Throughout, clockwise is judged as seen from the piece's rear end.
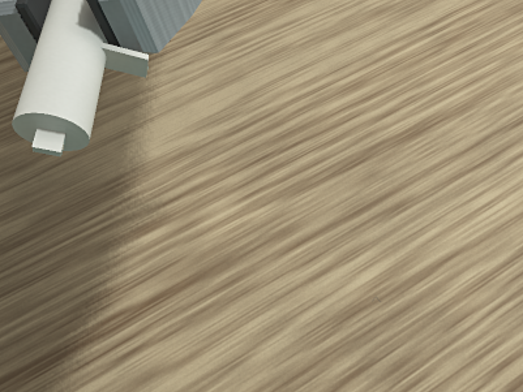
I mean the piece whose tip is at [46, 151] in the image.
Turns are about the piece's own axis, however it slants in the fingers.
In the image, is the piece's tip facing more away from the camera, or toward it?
Toward

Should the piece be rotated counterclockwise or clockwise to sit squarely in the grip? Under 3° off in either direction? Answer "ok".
Clockwise

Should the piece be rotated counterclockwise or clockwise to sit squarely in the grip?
Clockwise
